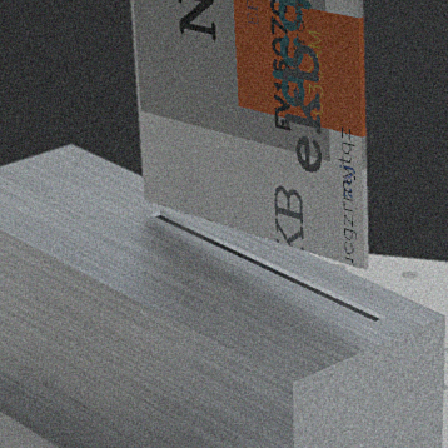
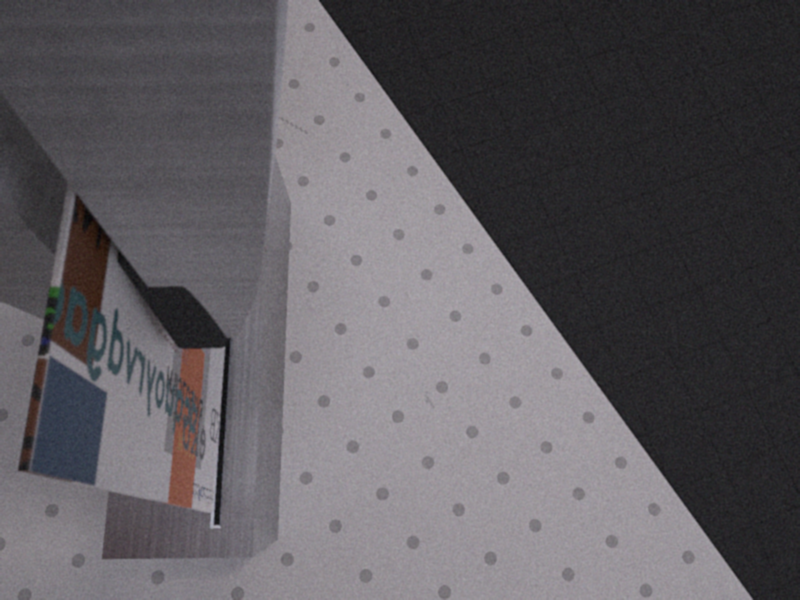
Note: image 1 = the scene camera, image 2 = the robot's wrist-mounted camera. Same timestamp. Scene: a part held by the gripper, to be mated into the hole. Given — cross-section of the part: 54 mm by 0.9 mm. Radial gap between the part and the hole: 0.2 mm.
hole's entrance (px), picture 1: x=261, y=263
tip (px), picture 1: x=250, y=233
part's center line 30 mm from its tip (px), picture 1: x=241, y=47
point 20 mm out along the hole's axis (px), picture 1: x=259, y=146
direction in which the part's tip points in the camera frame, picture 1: [0.03, 0.91, 0.41]
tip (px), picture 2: x=220, y=383
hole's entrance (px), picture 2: x=223, y=398
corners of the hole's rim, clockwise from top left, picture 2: x=227, y=285, x=233, y=285, x=219, y=521, x=213, y=521
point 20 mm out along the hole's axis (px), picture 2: x=200, y=387
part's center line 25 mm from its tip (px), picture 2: x=197, y=352
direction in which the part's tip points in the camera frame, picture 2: [-0.10, 0.34, 0.94]
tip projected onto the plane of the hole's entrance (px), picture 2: x=224, y=386
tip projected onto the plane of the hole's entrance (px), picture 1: x=251, y=257
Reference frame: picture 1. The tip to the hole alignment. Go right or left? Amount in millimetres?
right, 2 mm
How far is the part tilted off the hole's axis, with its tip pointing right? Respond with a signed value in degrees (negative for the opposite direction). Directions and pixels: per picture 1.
1
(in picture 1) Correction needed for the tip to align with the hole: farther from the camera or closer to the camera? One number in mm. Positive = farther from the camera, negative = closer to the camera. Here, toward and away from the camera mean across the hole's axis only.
-2
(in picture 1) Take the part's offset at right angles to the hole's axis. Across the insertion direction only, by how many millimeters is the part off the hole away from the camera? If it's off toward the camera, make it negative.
+2 mm
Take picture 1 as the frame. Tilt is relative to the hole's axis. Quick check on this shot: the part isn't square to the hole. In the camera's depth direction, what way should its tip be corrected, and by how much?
Away from the camera, 6°
